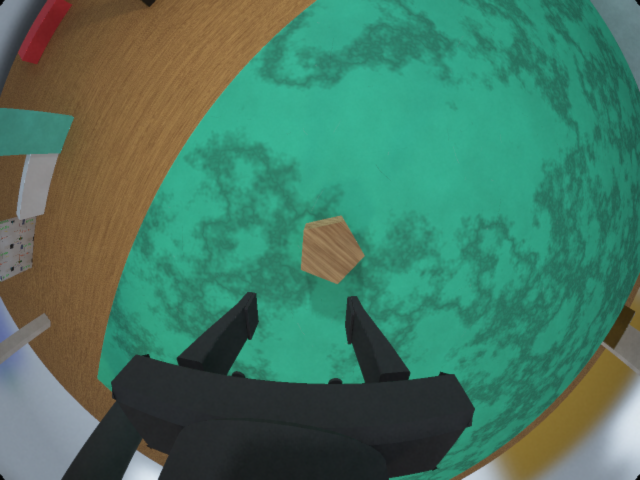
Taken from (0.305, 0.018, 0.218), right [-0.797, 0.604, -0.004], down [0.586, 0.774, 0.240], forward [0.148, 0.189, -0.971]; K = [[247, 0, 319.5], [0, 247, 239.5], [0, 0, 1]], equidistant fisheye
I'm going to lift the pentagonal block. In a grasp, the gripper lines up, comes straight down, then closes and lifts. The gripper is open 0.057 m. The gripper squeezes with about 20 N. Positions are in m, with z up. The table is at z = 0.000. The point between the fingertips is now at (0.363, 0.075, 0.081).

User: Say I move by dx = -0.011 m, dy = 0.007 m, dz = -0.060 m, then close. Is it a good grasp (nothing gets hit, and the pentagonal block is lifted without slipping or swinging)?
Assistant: Yes

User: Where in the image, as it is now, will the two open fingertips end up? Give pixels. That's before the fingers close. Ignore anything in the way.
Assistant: (288, 272) and (354, 274)

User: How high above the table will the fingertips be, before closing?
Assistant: 0.021 m
